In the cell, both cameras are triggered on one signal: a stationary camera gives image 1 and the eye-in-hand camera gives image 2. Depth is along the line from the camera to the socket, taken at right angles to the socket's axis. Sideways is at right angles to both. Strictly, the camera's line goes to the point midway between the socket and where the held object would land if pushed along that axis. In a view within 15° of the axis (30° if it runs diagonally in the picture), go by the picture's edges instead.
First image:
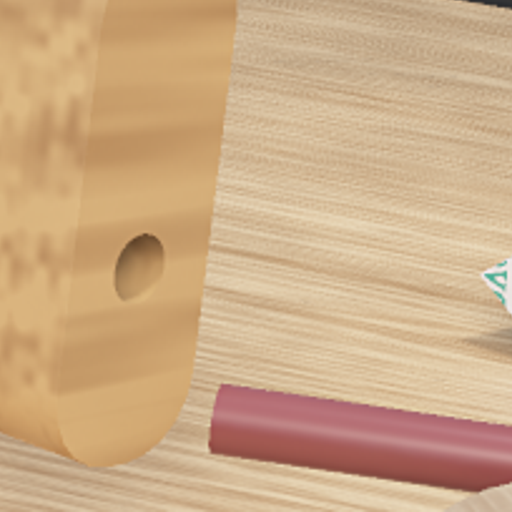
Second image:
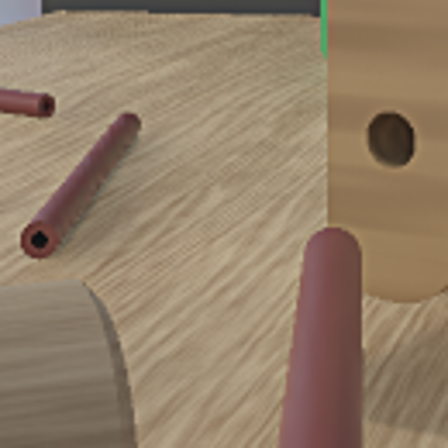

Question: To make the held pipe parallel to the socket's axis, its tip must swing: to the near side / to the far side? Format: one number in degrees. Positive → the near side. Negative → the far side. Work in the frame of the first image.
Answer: -29.8

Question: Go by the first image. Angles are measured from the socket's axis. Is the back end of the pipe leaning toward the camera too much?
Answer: No

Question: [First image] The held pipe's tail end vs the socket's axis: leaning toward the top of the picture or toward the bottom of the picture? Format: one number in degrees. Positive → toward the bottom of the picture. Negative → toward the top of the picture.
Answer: -10.2

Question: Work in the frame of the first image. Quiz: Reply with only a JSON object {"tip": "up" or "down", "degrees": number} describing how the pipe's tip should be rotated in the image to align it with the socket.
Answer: {"tip": "up", "degrees": 10.2}
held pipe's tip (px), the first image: (217, 418)
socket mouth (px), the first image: (139, 269)
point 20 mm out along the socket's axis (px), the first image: (291, 318)
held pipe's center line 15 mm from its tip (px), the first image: (369, 441)
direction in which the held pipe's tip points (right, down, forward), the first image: [-0.99, -0.14, 0.05]
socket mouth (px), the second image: (390, 140)
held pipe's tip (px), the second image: (332, 256)
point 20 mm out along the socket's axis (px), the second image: (302, 166)
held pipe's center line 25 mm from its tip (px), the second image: (328, 316)
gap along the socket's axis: 12.8 mm
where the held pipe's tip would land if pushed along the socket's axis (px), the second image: (387, 234)
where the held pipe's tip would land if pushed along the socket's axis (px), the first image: (122, 384)

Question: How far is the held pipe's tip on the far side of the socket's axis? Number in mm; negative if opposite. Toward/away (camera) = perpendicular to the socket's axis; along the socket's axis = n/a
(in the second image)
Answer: 4.9

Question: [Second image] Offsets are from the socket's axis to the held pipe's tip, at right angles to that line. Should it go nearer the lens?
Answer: Yes
